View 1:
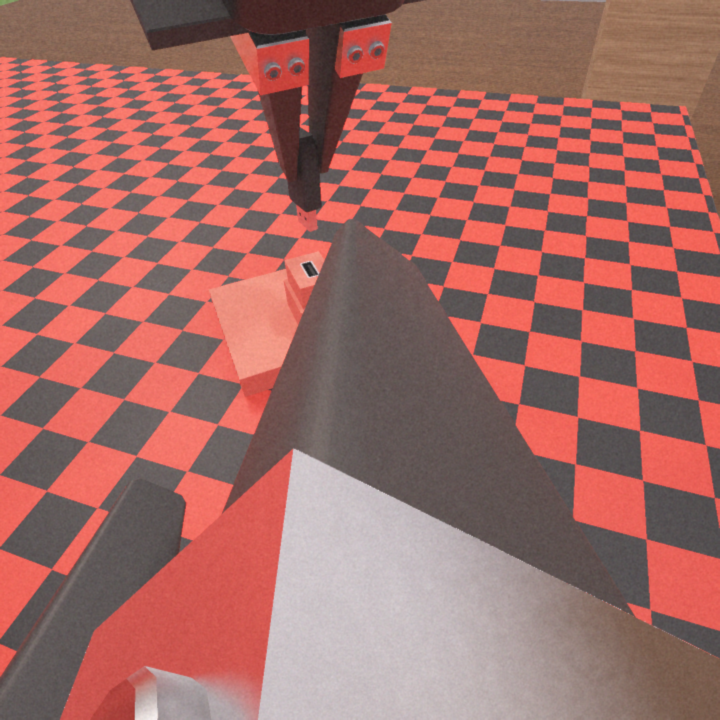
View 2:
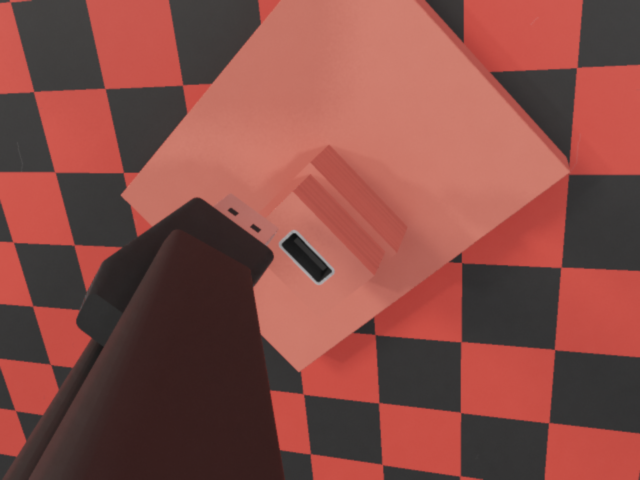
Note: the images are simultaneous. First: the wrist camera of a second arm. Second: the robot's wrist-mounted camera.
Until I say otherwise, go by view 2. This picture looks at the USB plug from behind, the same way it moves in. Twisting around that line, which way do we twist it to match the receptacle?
Clockwise.

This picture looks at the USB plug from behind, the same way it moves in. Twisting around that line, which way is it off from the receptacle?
Counterclockwise.

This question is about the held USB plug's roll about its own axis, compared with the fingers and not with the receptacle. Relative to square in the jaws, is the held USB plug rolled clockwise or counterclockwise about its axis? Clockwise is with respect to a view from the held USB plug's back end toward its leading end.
counterclockwise

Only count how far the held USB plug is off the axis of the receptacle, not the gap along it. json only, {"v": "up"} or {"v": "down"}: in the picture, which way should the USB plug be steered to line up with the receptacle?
{"v": "down"}

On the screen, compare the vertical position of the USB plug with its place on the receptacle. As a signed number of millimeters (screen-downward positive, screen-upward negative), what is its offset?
-14.7 mm

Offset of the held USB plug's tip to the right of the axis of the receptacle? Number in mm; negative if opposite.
-7.0

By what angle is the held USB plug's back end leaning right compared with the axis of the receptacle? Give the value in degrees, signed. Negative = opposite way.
1
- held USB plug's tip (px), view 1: (307, 225)
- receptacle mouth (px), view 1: (309, 269)
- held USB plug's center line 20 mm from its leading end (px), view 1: (304, 187)
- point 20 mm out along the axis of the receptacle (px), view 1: (305, 234)
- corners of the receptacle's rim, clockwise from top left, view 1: (301, 263), (310, 261), (318, 274), (309, 277)
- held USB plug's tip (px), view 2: (249, 218)
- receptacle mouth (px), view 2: (306, 257)
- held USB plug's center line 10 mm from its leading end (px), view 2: (229, 237)
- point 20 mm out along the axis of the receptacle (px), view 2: (276, 300)
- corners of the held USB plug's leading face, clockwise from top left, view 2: (230, 192), (279, 228), (268, 244), (220, 208)
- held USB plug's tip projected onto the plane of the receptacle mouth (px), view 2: (275, 194)
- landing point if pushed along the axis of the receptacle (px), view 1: (310, 250)
